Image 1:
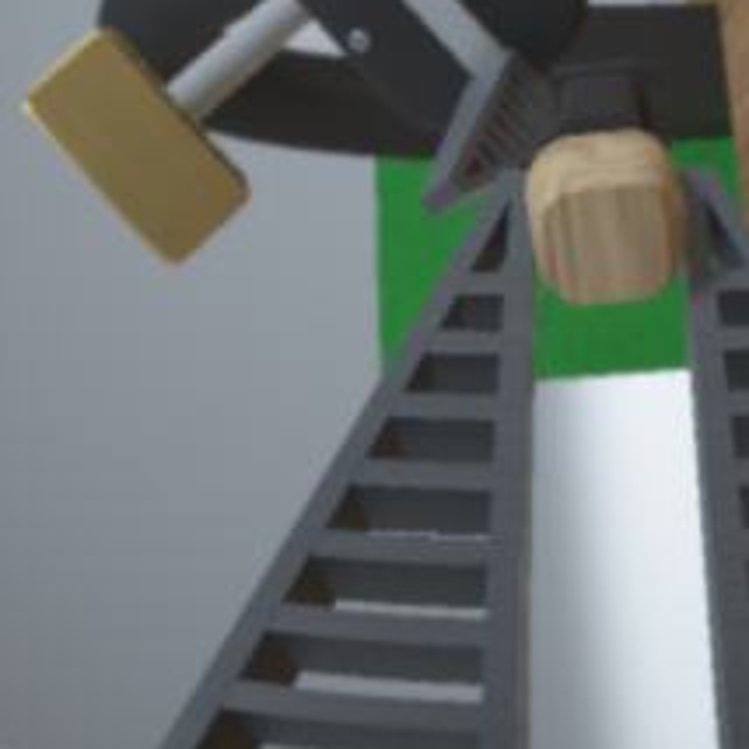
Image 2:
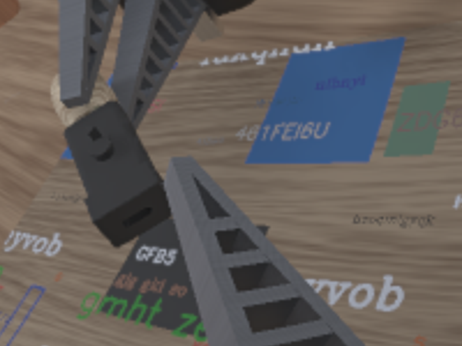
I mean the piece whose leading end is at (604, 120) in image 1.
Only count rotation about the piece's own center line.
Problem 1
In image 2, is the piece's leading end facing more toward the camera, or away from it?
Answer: Toward
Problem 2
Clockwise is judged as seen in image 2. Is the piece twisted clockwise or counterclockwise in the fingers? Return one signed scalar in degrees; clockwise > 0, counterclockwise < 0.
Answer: 6
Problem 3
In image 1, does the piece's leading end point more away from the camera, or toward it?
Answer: Away
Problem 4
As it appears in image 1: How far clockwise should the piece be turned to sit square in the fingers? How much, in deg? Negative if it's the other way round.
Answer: 6
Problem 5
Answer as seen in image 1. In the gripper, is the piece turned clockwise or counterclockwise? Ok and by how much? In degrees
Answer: Counterclockwise, 6 degrees
